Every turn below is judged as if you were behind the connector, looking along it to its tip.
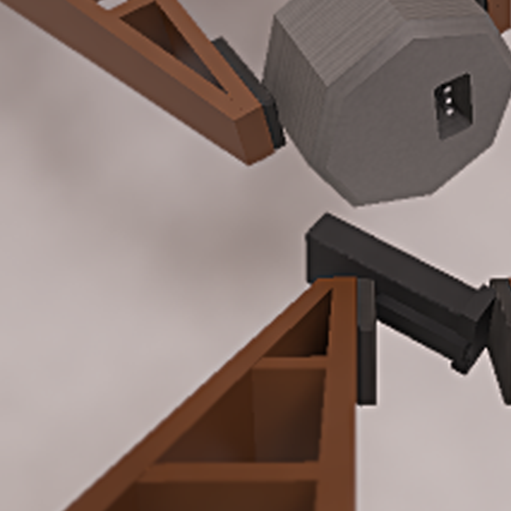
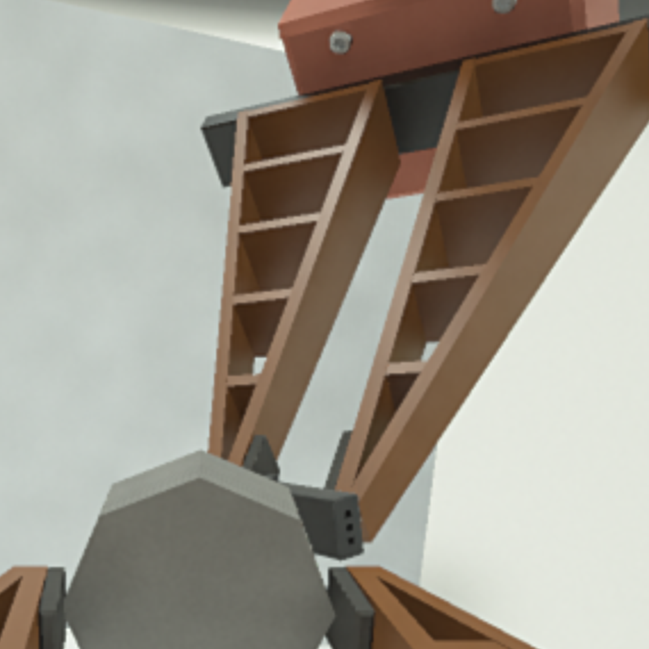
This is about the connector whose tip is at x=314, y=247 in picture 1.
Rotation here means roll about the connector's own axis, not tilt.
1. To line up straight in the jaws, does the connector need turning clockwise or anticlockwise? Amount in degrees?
3° anticlockwise
